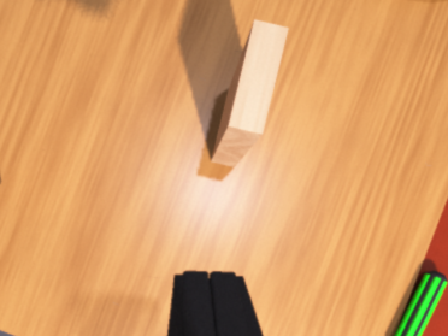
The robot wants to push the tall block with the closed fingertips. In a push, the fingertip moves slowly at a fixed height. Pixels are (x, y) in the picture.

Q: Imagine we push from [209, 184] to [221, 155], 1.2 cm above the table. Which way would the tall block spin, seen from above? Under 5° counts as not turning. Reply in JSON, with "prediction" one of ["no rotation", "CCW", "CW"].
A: {"prediction": "no rotation"}
